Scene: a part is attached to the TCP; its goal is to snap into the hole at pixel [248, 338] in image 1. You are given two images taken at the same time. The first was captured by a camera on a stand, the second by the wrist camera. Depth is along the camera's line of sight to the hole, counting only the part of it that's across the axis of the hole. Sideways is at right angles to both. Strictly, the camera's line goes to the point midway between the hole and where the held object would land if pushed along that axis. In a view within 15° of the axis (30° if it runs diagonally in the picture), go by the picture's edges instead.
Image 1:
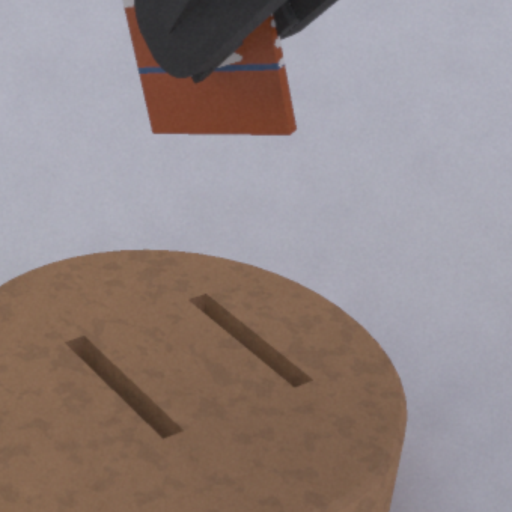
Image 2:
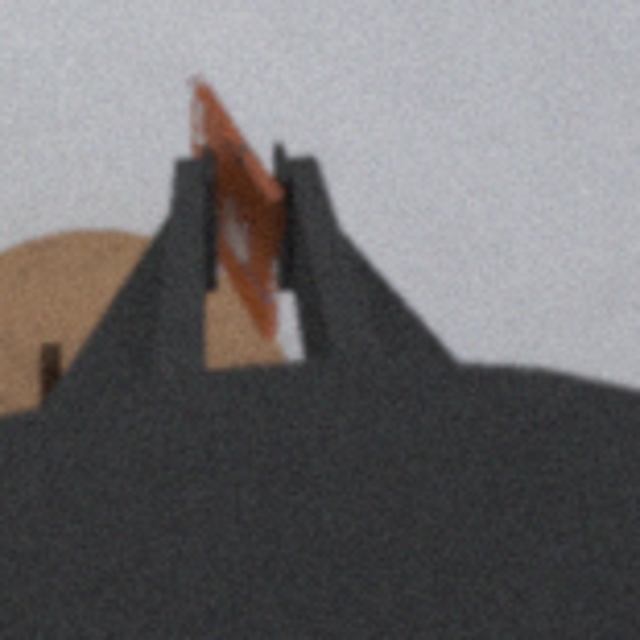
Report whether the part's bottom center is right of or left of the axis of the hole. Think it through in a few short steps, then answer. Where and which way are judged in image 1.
Bottom at [222, 132], hole at [248, 338]
Gap along the axis ≈ 27.9 mm
Pushed straight in, it lands at [206, 285]
Its miss has a component of 46.8 px left
Scale that way ≈ 6.52 px/mm
Offset = 46.8 / 6.52 = 7.2 mm
Answer: Left

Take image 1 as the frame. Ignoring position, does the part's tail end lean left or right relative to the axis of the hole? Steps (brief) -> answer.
Bottom at [222, 132]
10 mm back along its center line: [209, 70]
If it were straight, that would be at [228, 72]
The difference has a component of 19.2 px left
At about 6.9 px/mm, that's 19.2 / 6.9 = 2.8 mm
Its tail end leans asin(2.8 / 10) = 16° that way, so its bottom points right
Answer: Left

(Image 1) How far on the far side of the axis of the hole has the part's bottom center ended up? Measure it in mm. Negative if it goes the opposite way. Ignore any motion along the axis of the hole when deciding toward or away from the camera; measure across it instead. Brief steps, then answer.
Image 1: bottom at [222, 132], hole at [248, 338]
Image 2: bottom at [233, 277], hole at [192, 418]
Let g be the gap along the axis, d the offset away from image 1's camera, and s the offset to the right in image 1
s ≈ -7.2 mm
In image 1 it looks 30.2 mm out along the axis: 0.81 g + 0.58 d + 0.01 s = 30.2
In image 2 it looks 20.8 mm out along the axis: 0.25 g + 0.95 d - 0.18 s = 20.8
Solving: g = 27.9 mm, d = 13.2 mm
Answer: +13.2

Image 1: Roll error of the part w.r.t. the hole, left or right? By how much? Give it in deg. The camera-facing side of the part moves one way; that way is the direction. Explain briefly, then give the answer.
Across its bottom, its midline runs from [156, 131] to [293, 133]
Matched to the hole, that would run from [176, 121] to [273, 145]
So it's rolled about 22° right
Answer: Right, 22°

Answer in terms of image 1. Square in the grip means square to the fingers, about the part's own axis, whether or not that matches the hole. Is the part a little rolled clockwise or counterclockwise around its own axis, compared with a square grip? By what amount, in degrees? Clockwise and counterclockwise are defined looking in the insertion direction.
Counterclockwise, 25°

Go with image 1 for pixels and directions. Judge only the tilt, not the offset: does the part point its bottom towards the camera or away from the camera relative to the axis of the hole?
Towards

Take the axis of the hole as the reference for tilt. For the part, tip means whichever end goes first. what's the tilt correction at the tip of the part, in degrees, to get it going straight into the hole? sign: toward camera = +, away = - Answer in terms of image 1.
-7°
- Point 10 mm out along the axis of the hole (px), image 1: [254, 283]
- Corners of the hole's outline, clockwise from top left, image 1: [187, 299], [206, 293], [313, 380], [294, 387]
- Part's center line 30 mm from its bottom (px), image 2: [234, 144]
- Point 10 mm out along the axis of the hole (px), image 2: [200, 403]
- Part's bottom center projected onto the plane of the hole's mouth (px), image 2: [208, 331]
